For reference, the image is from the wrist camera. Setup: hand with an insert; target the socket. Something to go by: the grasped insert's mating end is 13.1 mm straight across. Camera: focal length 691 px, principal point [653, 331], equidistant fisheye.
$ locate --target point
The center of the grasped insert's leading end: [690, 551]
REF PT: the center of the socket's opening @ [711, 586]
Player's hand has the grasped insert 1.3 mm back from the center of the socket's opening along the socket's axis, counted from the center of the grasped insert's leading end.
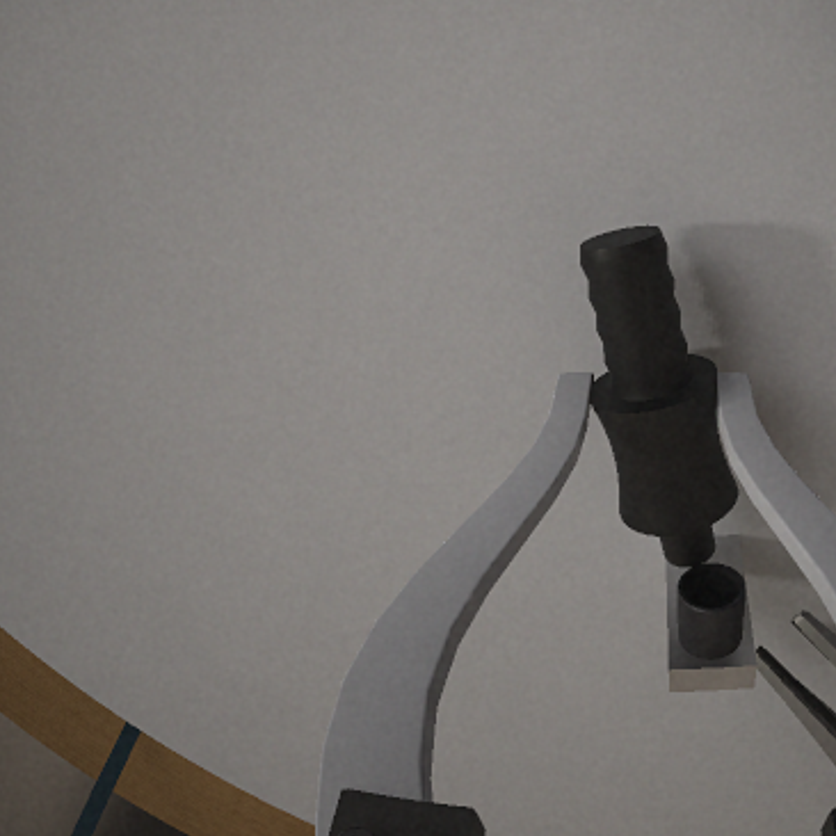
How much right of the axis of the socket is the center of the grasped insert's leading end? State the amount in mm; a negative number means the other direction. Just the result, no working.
-5.3
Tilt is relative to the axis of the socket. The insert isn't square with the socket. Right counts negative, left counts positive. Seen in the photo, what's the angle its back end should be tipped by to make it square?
-10°
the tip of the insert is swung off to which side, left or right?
right
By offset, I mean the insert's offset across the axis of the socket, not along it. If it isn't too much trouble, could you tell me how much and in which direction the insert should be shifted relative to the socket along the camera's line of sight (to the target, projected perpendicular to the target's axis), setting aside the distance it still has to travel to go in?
10.6 mm toward the camera
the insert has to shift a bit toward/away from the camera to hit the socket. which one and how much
toward, 10.6 mm
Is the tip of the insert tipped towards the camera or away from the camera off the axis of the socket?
towards
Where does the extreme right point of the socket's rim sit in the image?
[741, 586]
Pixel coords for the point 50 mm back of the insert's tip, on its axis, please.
[650, 372]
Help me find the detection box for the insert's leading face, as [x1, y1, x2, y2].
[665, 536, 714, 567]
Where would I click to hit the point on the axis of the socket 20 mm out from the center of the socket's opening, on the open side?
[713, 526]
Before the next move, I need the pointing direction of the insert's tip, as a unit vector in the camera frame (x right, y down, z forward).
[0.20, 0.92, 0.34]
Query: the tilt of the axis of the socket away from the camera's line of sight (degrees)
42°
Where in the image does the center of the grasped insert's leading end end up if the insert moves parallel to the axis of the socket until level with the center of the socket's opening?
[690, 555]
